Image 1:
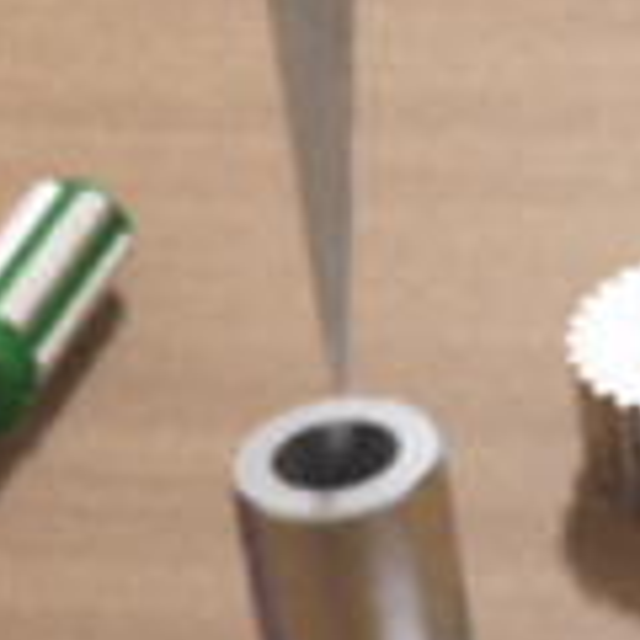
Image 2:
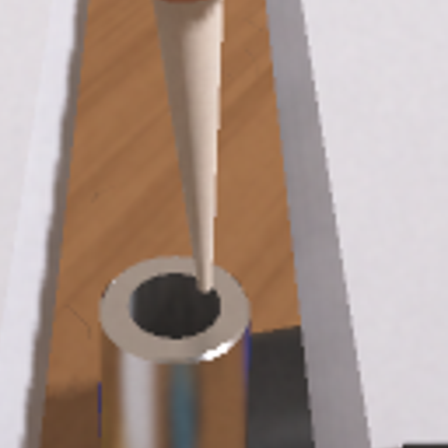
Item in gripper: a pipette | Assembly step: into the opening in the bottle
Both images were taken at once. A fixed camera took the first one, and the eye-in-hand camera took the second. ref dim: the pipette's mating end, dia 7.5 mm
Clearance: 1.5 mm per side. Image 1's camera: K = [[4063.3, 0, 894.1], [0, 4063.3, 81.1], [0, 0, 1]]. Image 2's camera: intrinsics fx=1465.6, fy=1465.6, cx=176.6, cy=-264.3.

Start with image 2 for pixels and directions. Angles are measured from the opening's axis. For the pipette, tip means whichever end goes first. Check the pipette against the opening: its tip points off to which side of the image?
Right

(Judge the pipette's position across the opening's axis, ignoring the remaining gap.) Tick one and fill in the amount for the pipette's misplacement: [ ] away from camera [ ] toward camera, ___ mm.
Toward camera, 1.5 mm

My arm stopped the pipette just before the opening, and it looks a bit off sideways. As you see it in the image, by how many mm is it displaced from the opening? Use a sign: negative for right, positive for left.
-3.3 mm

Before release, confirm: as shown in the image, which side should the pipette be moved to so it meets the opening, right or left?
Left

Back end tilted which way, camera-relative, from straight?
Toward the camera.

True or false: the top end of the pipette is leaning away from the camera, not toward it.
False
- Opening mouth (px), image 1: (335, 454)
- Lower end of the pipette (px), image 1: (339, 388)
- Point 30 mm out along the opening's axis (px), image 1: (281, 121)
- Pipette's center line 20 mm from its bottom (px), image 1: (323, 172)
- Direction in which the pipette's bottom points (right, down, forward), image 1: [-0.01, 0.87, 0.50]
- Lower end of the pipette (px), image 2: (204, 287)
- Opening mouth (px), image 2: (174, 305)
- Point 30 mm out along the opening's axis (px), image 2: (174, 73)
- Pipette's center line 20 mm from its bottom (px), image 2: (196, 141)
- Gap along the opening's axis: 3.8 mm
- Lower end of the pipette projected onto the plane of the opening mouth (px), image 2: (204, 315)
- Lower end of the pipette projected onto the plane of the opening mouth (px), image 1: (345, 428)
